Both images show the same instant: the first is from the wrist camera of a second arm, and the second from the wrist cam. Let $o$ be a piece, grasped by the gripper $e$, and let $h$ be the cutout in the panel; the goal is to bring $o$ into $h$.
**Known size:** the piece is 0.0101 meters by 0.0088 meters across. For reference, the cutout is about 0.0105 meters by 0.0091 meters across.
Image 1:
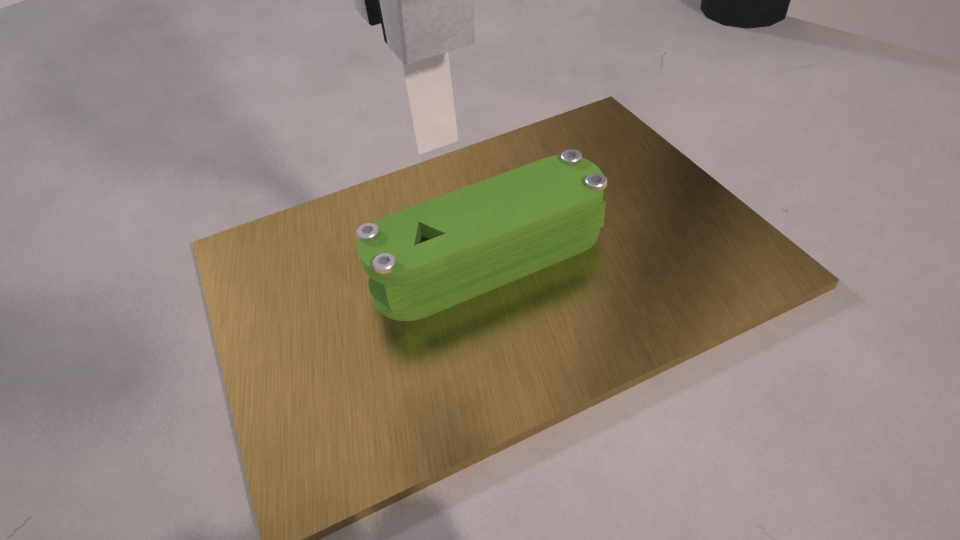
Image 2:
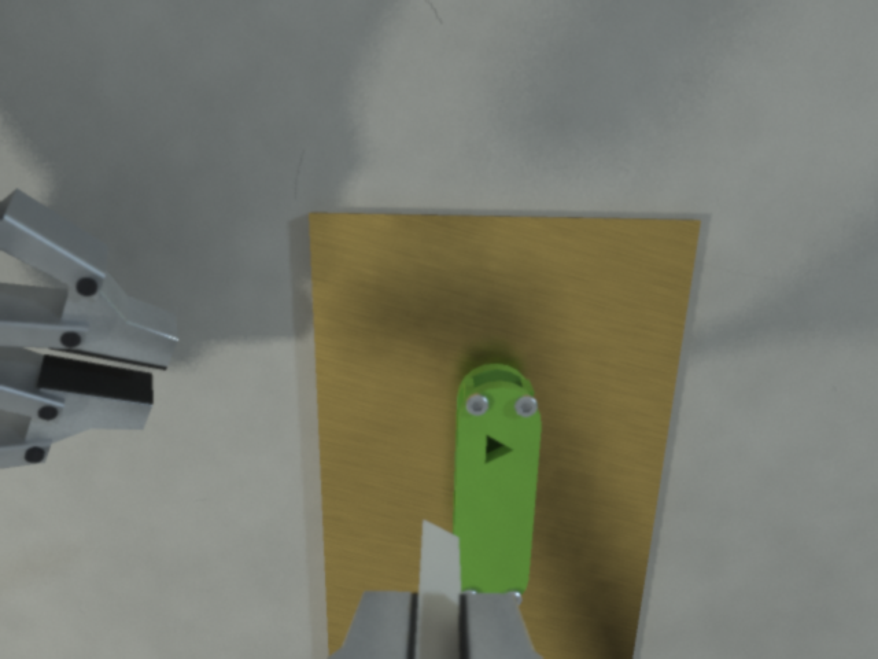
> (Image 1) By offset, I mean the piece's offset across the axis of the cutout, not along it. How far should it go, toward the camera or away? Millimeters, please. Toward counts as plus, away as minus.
-17.7 mm
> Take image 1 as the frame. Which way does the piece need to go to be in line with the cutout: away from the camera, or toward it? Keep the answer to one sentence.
It needs to go away from the camera.
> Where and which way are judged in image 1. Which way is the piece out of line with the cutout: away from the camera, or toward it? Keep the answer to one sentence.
It is out of line toward the camera.
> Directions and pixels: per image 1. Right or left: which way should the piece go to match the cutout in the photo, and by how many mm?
Left, 6.1 mm
